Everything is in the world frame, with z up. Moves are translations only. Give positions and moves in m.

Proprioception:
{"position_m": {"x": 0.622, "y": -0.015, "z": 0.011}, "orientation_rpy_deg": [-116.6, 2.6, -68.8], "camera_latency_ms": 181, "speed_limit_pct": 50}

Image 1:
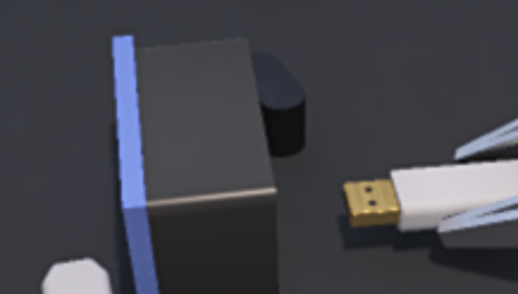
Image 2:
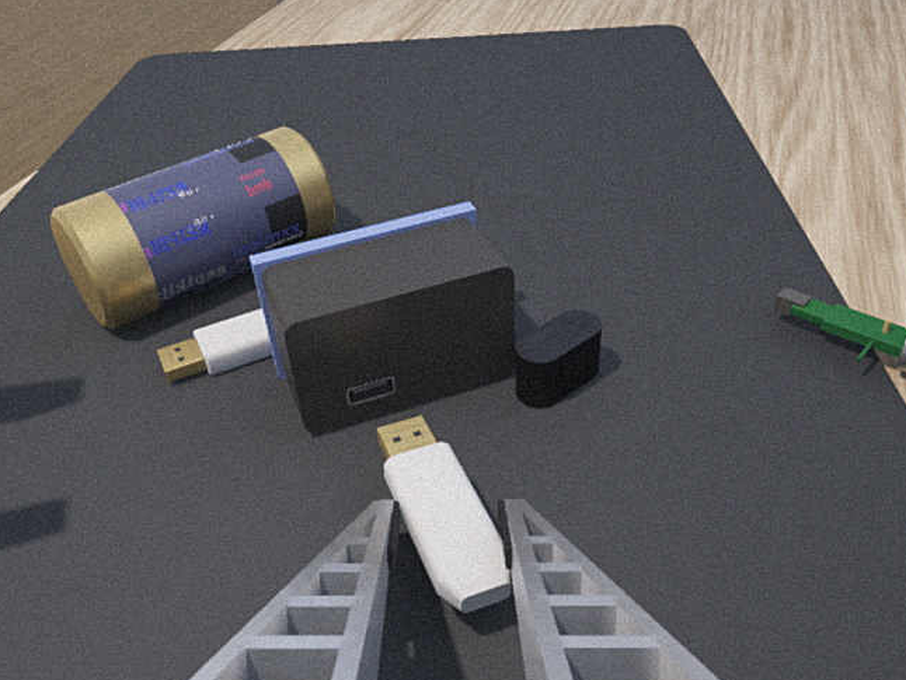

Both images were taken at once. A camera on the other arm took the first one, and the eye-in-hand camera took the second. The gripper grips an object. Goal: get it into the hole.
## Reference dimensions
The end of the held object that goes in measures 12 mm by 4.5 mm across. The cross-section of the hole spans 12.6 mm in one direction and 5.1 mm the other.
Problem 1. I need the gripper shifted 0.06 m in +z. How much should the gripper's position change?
{"x": 0.000, "y": 0.000, "z": 0.060}
